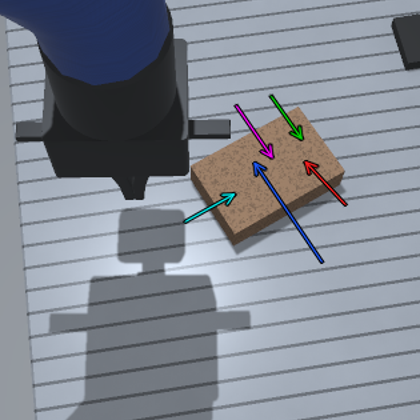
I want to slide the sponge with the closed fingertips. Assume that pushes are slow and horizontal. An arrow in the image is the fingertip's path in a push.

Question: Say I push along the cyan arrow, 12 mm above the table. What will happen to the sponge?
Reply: It slides along with almost no turn.
